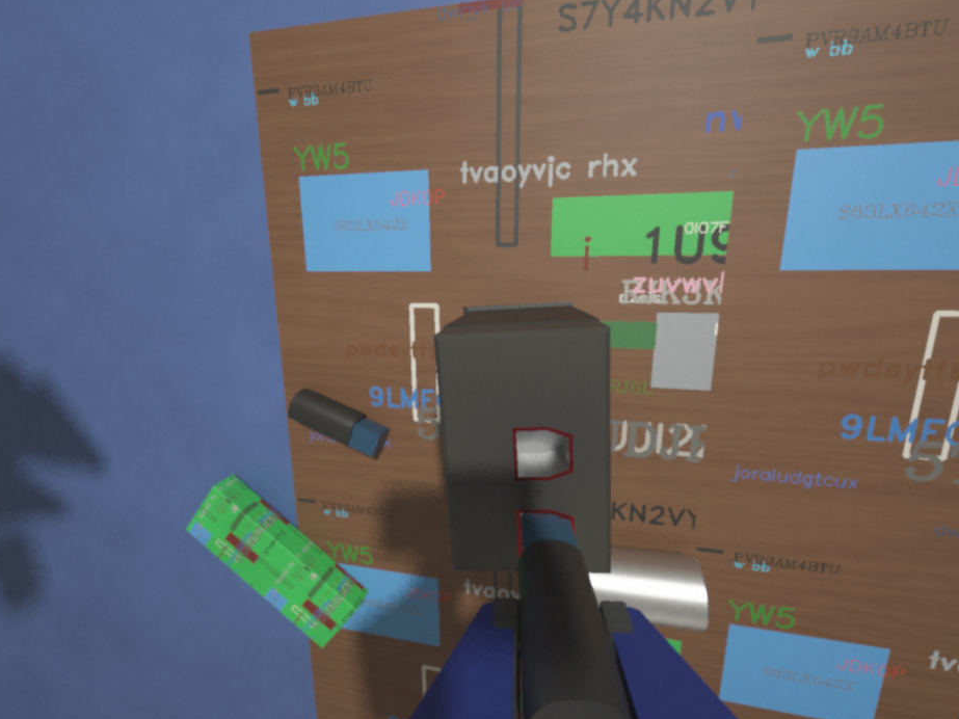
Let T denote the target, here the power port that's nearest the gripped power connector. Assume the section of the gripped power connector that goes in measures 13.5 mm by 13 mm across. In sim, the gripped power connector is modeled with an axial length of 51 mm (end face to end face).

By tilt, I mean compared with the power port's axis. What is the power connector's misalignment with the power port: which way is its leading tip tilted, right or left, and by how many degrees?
Left, 2 degrees
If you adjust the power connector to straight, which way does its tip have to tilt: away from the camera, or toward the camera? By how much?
Toward the camera, 4 degrees
